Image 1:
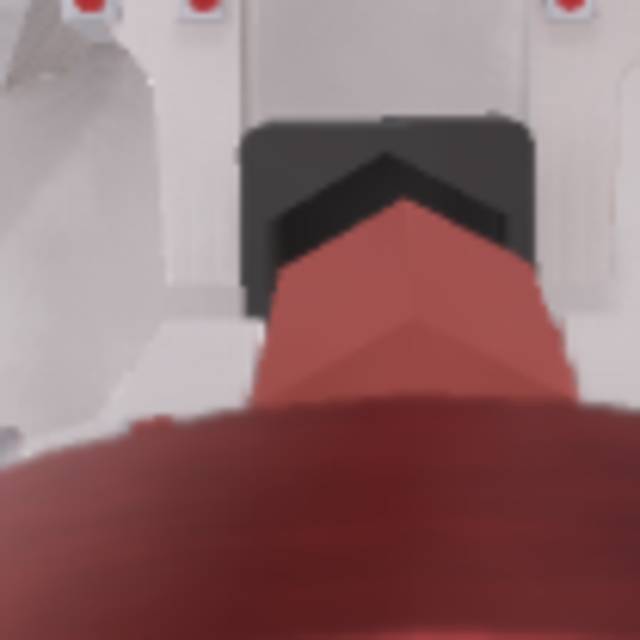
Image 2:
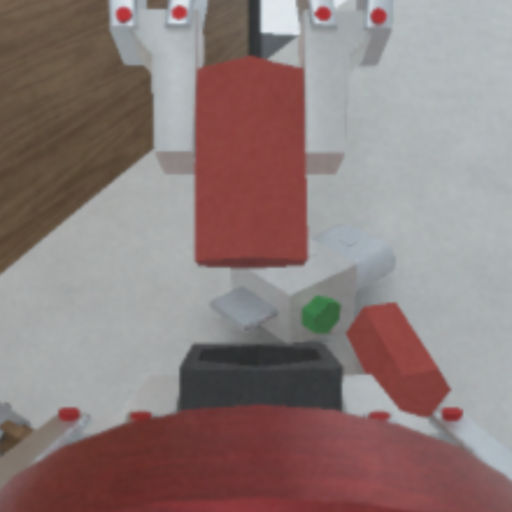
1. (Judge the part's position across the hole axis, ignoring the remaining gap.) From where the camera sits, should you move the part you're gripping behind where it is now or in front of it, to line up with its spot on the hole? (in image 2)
In front
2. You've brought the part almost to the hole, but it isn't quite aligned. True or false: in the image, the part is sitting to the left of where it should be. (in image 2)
True
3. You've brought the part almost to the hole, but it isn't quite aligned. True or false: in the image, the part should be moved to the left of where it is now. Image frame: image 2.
False
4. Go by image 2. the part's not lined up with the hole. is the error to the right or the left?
to the left
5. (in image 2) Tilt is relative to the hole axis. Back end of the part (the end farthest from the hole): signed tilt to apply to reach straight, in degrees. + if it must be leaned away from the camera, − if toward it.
-7°
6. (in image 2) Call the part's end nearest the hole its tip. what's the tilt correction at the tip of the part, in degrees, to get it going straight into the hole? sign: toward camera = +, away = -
-7°
